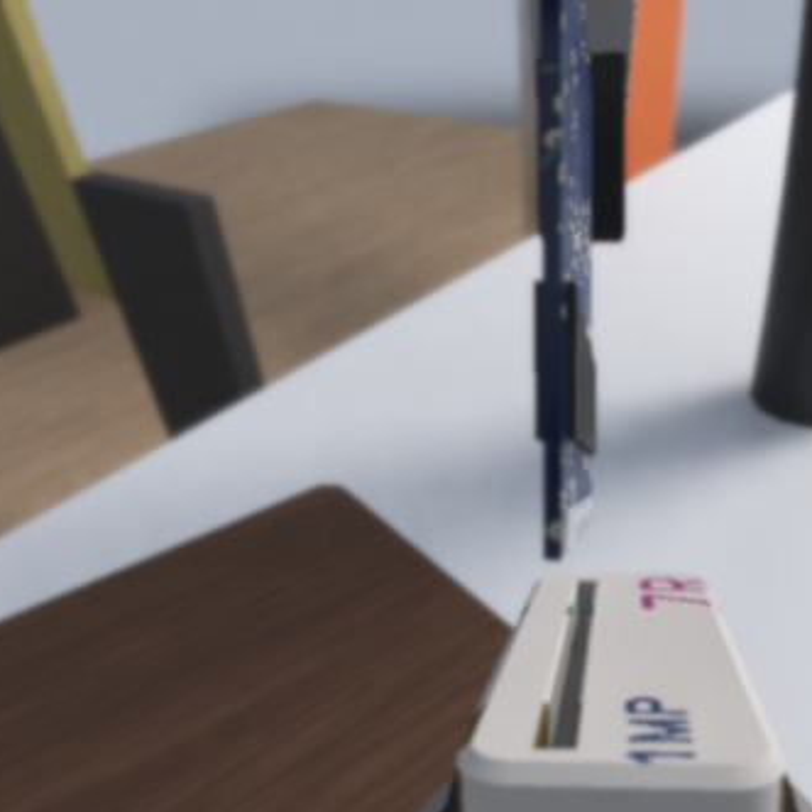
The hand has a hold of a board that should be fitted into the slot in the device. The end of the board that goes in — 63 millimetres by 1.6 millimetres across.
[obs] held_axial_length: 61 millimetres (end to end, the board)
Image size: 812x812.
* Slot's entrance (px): (575, 636)
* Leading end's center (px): (575, 533)
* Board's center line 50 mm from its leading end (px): (574, 85)
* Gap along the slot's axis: 13 mm
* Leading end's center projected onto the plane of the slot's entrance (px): (576, 636)

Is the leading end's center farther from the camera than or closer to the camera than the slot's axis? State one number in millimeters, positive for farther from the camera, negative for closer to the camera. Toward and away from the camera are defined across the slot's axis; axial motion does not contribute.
0

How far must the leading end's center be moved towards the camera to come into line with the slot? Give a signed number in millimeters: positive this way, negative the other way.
0

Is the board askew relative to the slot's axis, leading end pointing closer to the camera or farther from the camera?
Closer

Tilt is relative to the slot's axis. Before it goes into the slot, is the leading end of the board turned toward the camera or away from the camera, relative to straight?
toward

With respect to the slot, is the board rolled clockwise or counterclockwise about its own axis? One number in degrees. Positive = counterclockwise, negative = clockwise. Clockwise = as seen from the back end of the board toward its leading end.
0
